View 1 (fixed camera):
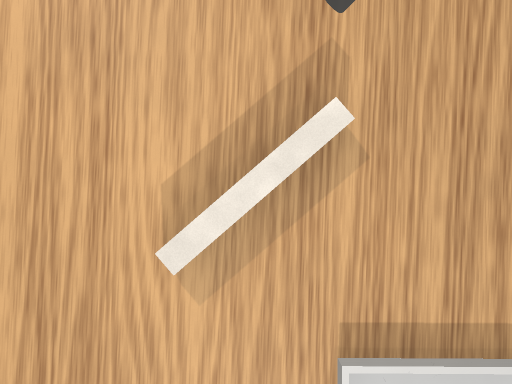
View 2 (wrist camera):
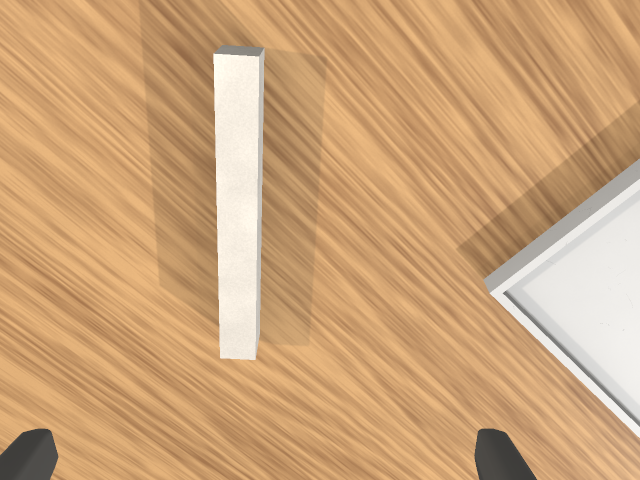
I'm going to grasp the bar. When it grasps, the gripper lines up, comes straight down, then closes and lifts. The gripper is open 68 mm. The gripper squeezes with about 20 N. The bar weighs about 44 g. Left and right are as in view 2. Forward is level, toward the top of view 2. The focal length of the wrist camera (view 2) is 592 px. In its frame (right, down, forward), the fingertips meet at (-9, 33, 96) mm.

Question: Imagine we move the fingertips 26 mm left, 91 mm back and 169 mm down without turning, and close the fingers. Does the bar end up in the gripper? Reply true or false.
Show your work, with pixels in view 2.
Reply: Open fingertips: (180, 318) and (320, 318)
Their height above the table: 5 mm
Way in: clear.
The fingers overlap it by 16 mm from their tips.
Width at the pads: 16 mm
Once gripped, the pads press on it head-on.
Weight: about 44 g
Center of mass: (240, 215), 57 mm horizontally from the middle of where it's gripped
The pads can hold that.
Answer: true

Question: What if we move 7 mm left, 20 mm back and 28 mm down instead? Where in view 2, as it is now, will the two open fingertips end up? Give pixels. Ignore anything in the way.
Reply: (94, 415) and (404, 415)

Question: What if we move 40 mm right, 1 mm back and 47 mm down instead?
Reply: (309, 298) and (602, 297)

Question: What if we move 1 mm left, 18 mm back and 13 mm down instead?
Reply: (93, 459) and (442, 459)

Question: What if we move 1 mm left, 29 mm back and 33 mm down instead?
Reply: (134, 429) and (426, 429)

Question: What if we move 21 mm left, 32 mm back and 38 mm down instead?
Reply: (59, 421) and (337, 421)
